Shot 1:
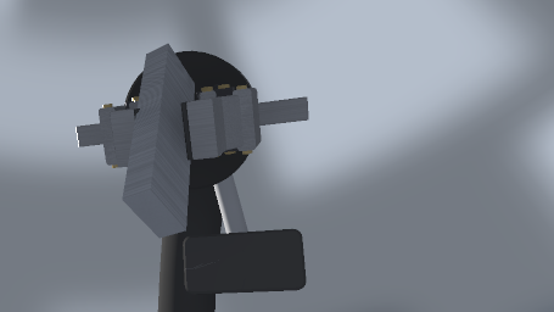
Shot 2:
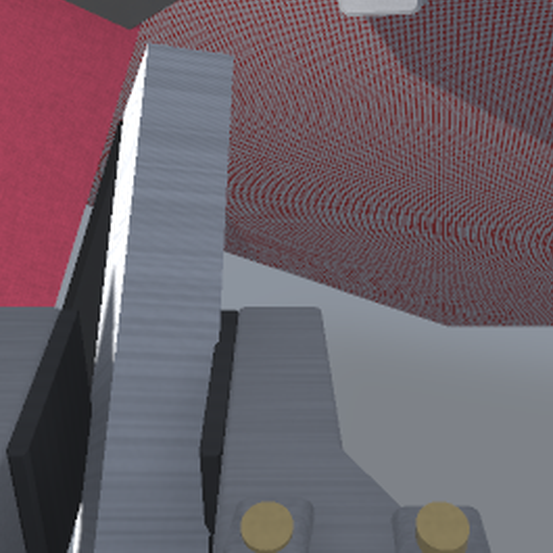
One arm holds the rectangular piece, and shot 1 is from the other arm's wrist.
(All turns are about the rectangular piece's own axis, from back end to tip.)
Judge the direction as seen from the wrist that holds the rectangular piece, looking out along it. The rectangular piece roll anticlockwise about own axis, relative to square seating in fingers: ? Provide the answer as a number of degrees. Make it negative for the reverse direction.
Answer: -18
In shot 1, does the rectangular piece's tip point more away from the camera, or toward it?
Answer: toward
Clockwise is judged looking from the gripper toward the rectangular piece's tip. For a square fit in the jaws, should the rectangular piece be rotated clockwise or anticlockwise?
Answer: anticlockwise
